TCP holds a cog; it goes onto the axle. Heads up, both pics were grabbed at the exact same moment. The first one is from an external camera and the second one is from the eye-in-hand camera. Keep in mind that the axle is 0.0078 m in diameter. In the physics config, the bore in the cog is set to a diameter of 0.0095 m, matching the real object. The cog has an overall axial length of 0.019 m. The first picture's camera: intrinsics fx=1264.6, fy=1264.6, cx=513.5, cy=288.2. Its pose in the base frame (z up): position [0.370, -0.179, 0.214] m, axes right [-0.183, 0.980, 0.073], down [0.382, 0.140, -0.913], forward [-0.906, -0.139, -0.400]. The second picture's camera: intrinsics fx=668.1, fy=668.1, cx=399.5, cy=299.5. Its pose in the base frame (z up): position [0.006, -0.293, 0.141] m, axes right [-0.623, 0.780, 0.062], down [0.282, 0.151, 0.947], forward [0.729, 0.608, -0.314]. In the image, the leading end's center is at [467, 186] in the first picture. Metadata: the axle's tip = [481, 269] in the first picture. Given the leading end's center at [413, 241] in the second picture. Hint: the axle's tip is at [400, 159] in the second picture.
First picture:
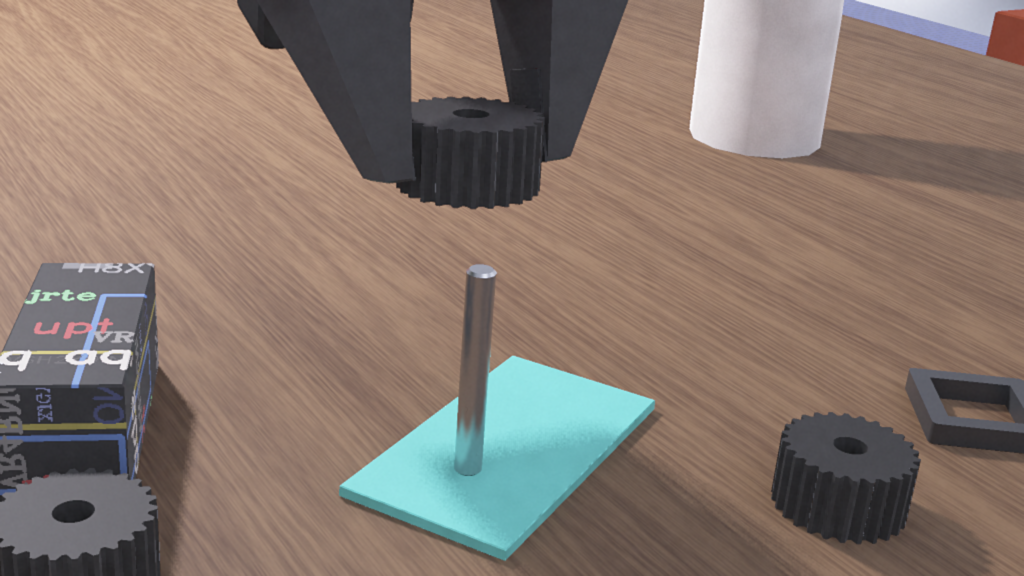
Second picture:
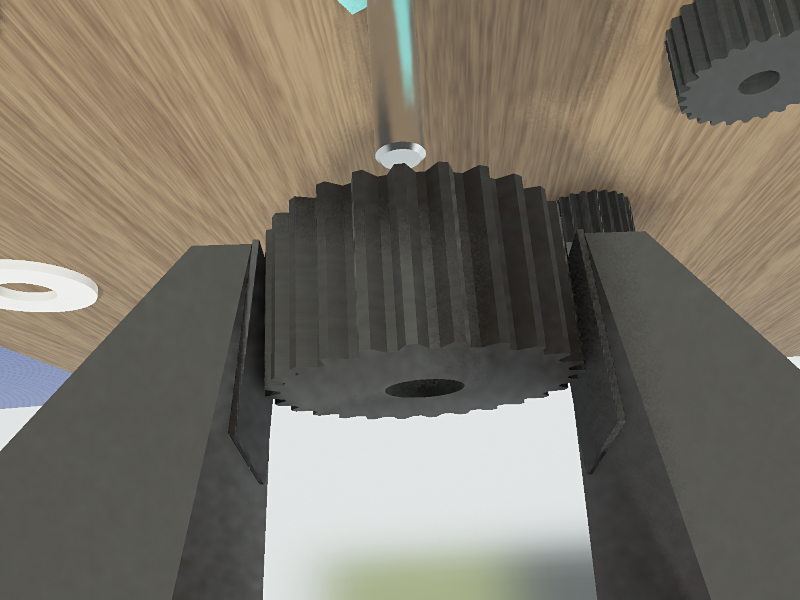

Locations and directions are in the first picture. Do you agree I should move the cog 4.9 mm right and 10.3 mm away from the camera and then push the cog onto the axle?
Not yet. That move goes the wrong way. Move the cog 4.9 mm right and 10.3 mm towards the camera. Then push it straight on.
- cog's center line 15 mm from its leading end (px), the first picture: [470, 130]
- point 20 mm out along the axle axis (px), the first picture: [486, 195]
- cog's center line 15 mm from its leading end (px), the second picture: [422, 353]
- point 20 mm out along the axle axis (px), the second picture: [409, 282]
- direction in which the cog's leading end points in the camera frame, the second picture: [-0.06, -0.93, 0.35]
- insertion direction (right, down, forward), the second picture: [-0.06, -0.95, 0.31]
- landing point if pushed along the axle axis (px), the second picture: [404, 116]
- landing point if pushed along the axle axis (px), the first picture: [463, 252]
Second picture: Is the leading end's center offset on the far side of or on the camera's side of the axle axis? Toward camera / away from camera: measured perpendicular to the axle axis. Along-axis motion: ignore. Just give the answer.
camera's side
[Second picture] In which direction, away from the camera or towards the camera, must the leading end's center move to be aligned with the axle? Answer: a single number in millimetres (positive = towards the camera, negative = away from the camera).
-11.4
